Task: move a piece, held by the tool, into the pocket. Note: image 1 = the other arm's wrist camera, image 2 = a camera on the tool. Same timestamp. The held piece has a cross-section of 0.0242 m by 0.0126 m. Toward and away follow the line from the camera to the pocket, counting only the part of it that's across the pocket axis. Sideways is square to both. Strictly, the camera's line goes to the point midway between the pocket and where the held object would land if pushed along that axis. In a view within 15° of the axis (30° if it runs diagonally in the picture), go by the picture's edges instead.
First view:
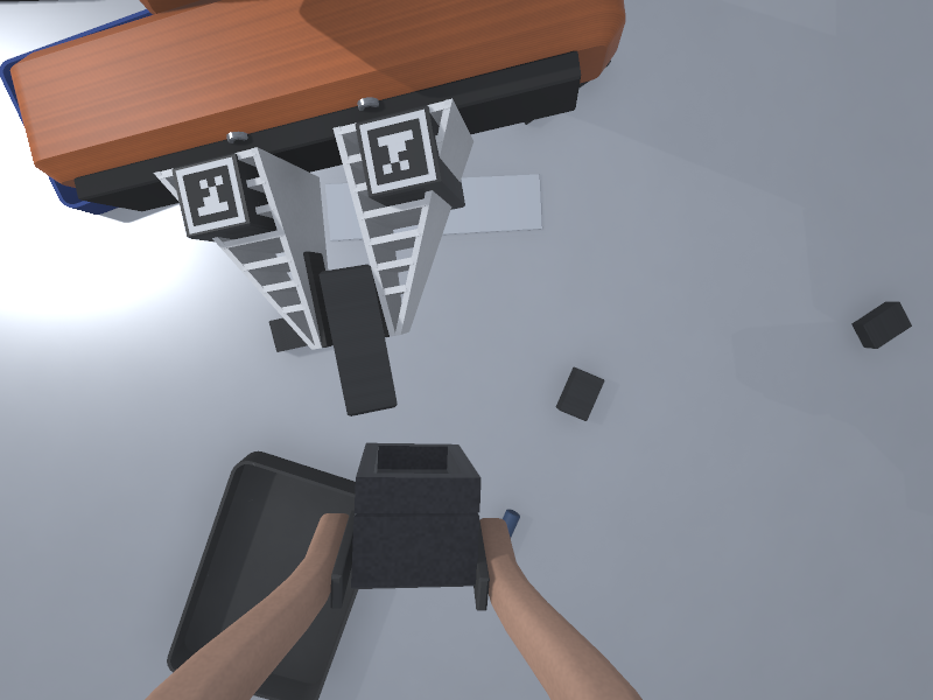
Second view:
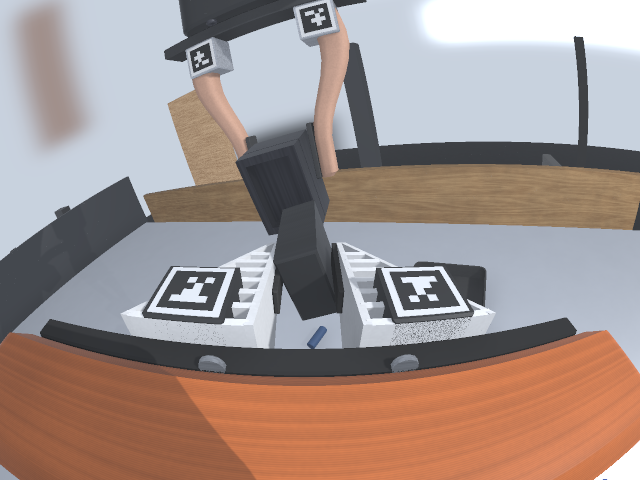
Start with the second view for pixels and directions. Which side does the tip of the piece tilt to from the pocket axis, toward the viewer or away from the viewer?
away
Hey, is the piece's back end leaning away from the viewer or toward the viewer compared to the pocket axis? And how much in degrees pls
toward, 12°
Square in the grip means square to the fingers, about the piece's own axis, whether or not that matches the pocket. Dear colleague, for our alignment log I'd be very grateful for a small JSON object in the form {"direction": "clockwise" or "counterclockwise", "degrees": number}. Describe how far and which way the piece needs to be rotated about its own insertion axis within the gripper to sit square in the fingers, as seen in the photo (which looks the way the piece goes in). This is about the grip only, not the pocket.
{"direction": "clockwise", "degrees": 19}
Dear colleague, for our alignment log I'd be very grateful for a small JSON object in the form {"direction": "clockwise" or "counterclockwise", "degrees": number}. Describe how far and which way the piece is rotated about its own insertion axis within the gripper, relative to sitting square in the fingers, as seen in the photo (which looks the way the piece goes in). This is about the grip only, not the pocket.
{"direction": "counterclockwise", "degrees": 19}
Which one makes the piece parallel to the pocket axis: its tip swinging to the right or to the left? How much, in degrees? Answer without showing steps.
right, 7°
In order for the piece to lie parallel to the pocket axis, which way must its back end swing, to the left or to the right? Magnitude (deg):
left, 7°
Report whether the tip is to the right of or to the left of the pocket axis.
right
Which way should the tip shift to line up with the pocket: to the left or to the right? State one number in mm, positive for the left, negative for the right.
16.9
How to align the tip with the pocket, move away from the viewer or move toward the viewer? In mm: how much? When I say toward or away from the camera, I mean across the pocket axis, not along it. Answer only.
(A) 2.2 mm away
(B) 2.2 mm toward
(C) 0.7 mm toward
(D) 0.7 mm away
B
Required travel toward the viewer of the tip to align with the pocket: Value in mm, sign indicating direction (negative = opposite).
2.2
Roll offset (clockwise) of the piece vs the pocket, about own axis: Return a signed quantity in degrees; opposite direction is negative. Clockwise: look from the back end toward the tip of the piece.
-1
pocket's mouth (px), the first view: [415, 458]
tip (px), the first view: [373, 404]
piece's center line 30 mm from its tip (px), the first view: [352, 295]
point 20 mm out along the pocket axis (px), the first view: [419, 379]
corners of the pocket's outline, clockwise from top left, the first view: [378, 445], [447, 446], [462, 473], [373, 473]
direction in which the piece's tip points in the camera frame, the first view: [0.17, 0.98, 0.10]
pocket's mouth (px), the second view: [279, 194]
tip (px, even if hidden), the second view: [308, 230]
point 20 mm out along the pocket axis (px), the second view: [264, 220]
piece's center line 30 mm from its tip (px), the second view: [308, 276]
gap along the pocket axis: 12.0 mm
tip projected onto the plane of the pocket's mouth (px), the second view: [313, 214]
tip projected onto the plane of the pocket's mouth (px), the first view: [372, 447]
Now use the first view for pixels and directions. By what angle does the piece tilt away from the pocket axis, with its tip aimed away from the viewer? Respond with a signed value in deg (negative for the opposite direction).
4
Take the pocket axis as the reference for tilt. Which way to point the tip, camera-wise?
Toward the camera.
